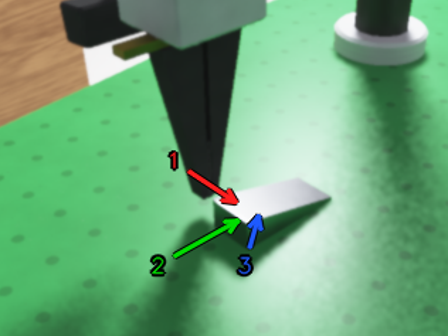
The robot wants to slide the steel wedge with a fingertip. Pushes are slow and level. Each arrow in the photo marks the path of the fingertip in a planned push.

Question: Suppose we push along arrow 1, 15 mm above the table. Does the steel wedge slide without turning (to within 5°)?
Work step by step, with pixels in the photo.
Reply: The push goes from (189, 171) to (235, 201).
In the photo, it goes mostly right.
The center of mass is at (263, 209). Projected to the push's height, it's at (263, 200).
The push's line passes below the center of mass.
Pushing right, below the center of mass, turns it counterclockwise.
Answer: No
